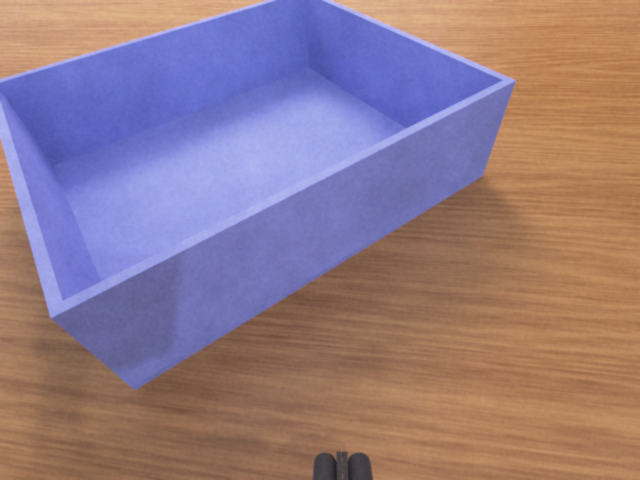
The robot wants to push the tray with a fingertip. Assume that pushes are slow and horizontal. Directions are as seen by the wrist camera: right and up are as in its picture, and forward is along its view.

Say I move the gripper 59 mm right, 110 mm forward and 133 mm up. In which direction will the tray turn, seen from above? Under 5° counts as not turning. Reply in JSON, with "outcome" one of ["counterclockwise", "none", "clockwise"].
{"outcome": "counterclockwise"}

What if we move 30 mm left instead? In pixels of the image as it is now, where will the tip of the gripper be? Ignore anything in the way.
(245, 466)
